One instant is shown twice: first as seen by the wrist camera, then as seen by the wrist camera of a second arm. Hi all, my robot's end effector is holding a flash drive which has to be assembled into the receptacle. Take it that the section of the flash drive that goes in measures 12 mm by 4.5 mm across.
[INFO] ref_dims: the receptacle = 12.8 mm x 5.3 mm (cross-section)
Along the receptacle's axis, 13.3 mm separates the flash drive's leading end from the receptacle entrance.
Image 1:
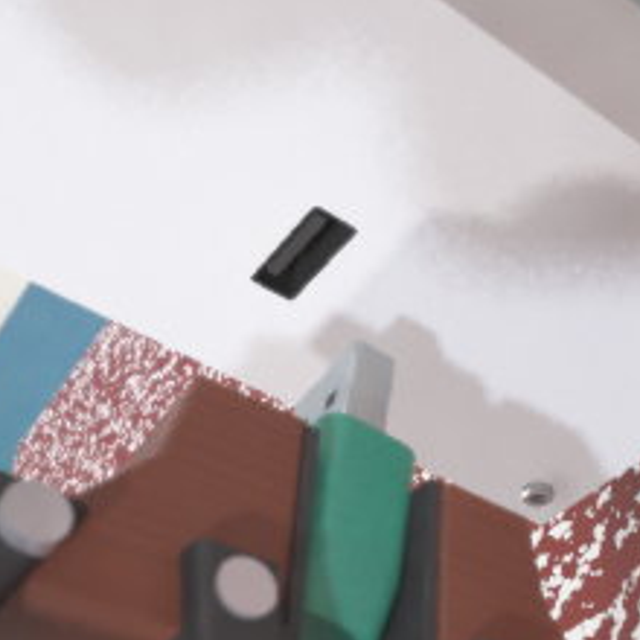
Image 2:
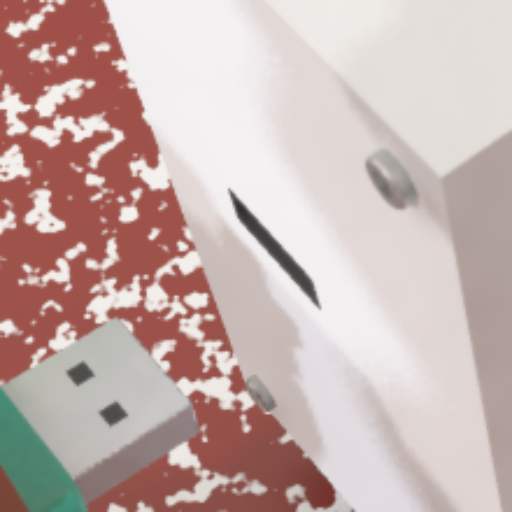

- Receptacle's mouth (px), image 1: (302, 255)
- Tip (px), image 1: (345, 382)
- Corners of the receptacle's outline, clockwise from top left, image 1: (315, 203), (360, 230), (291, 302), (247, 279)
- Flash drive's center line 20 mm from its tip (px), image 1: (313, 544)
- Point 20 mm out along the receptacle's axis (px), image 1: (284, 408)
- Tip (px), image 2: (159, 373)
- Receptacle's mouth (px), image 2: (274, 248)
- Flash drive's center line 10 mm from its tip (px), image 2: (57, 436)
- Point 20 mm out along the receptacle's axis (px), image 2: (75, 383)
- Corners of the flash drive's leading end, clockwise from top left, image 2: (117, 314), (193, 403), (201, 433), (126, 345)
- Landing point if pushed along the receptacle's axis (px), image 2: (285, 286)
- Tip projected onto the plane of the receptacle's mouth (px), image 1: (353, 284)
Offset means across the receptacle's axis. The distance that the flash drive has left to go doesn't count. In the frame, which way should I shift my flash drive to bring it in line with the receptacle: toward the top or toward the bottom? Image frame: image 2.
top
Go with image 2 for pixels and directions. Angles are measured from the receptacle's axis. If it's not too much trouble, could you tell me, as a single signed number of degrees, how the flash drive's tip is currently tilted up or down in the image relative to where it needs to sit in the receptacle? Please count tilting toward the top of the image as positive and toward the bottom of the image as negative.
-3°
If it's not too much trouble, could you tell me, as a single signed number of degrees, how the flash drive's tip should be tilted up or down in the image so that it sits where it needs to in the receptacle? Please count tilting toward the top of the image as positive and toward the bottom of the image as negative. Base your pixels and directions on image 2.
+3°
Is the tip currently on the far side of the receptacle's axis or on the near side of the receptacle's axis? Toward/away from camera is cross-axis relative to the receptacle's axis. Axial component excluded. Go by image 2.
Far side
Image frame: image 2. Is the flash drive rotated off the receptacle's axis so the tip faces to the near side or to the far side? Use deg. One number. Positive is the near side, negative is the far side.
-4
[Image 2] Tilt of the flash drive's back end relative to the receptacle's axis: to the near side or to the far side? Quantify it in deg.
Near side, 4°
